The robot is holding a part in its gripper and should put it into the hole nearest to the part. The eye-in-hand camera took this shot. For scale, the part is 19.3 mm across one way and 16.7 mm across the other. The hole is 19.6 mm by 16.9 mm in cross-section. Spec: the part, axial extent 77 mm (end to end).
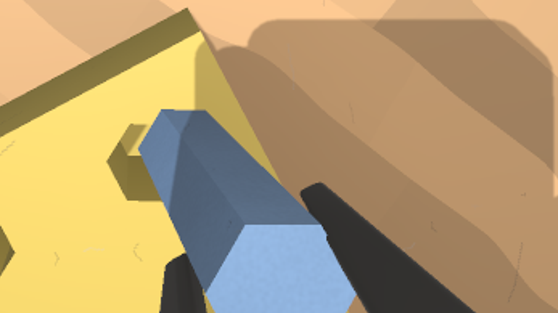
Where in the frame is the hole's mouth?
(150, 163)
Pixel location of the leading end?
(182, 148)
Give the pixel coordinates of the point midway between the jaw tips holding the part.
(249, 233)
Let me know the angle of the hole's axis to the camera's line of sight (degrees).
17
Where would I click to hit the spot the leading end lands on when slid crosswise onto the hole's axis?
(151, 170)
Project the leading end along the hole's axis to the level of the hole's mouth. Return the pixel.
(180, 142)
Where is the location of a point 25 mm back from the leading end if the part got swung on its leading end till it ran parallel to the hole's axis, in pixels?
(190, 187)
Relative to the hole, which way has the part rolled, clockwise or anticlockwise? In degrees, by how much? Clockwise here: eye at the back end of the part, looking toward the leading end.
0°
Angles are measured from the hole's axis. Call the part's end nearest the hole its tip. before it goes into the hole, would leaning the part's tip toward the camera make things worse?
no
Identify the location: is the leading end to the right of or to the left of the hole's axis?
right
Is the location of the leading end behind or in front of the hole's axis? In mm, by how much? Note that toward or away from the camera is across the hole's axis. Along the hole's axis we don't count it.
3.5 mm in front
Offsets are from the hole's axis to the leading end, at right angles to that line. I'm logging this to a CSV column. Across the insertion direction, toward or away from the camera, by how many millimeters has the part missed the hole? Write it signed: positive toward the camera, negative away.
3.5
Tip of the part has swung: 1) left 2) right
1
